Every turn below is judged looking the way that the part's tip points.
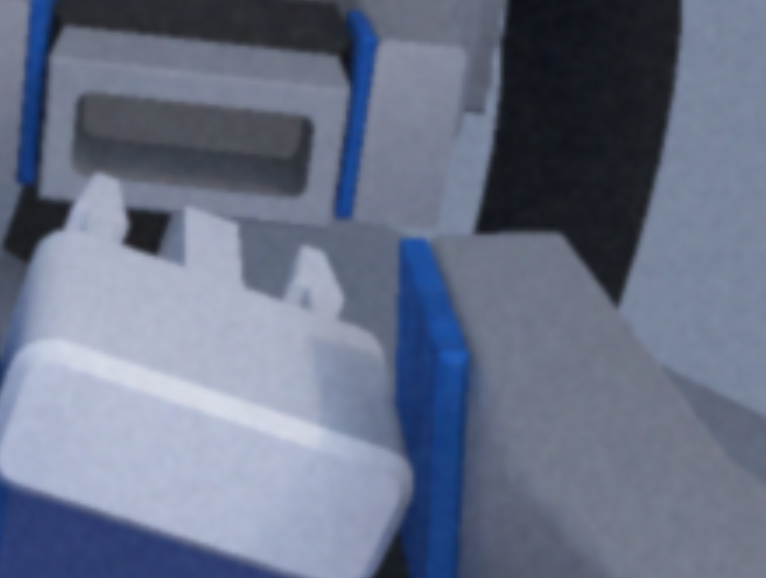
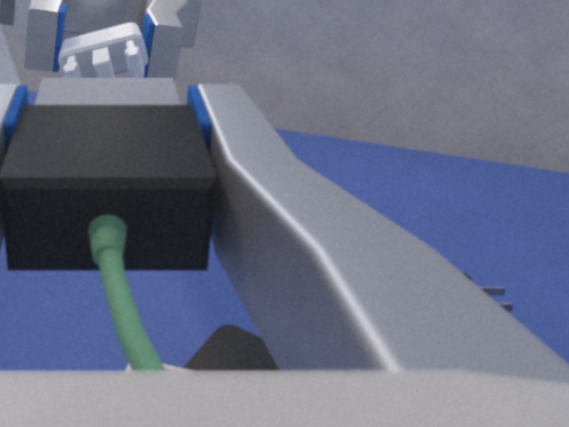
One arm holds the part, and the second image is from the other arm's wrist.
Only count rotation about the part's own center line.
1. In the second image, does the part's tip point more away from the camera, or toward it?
toward
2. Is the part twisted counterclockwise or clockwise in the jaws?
clockwise
